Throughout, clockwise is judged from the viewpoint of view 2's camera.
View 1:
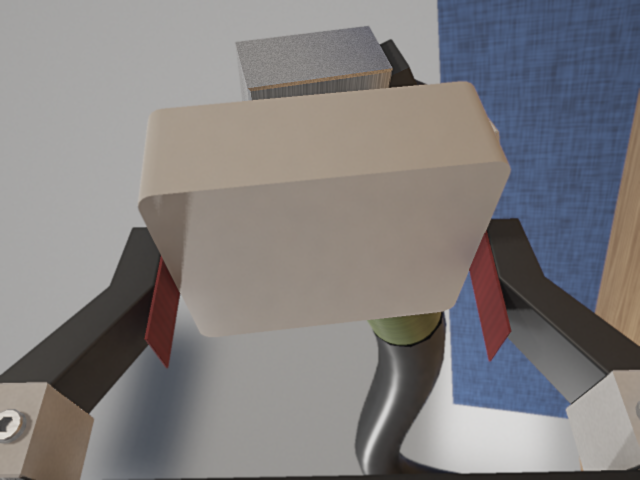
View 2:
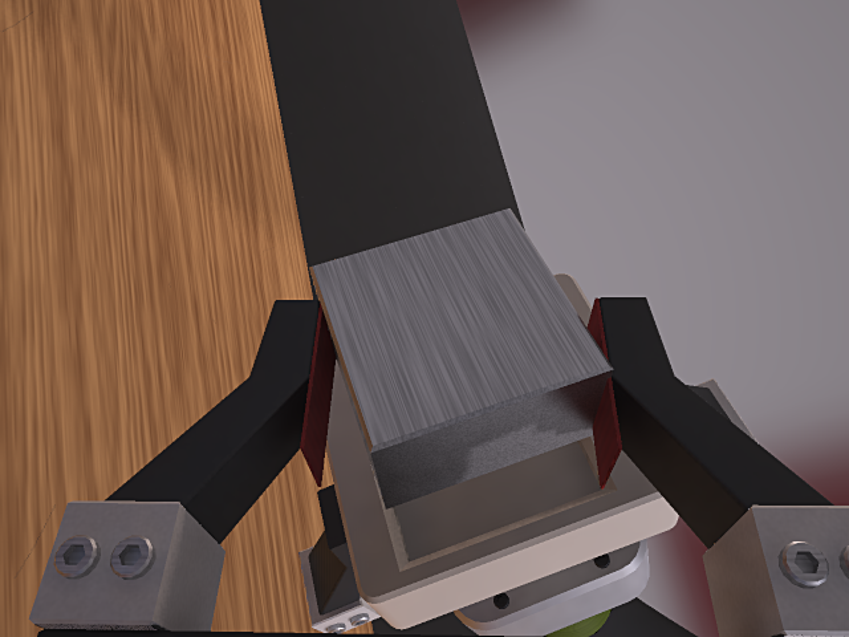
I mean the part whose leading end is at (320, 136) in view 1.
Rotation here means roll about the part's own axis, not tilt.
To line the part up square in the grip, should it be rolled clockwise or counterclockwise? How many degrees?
clockwise, 21 deg
